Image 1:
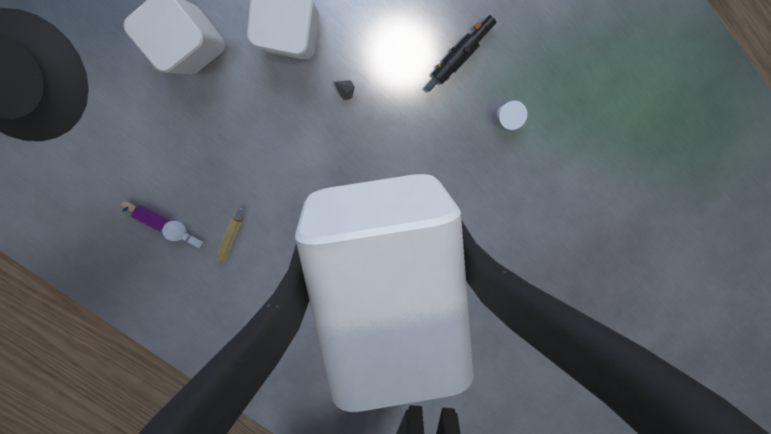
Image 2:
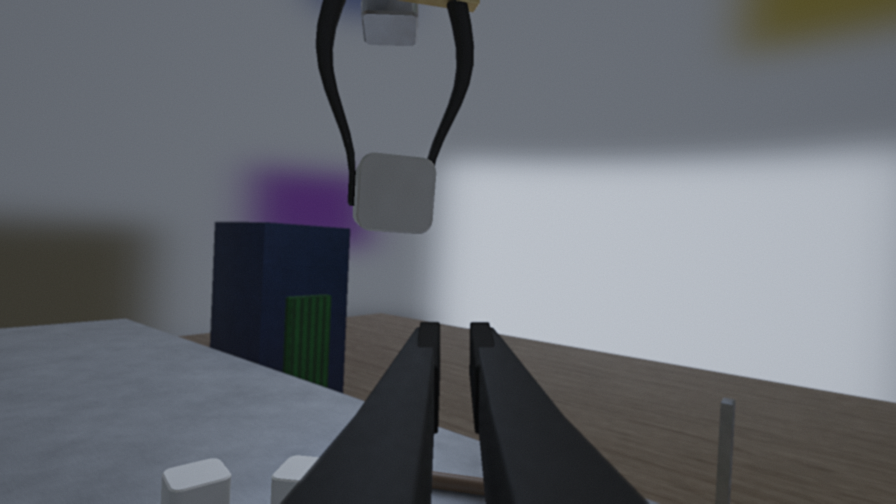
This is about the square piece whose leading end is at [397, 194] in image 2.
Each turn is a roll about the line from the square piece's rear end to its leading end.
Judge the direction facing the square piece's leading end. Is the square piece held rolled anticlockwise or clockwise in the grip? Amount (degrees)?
1° clockwise
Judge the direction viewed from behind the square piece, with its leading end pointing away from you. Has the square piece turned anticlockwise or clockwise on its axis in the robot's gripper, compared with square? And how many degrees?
1° anticlockwise
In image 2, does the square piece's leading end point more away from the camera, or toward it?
Toward
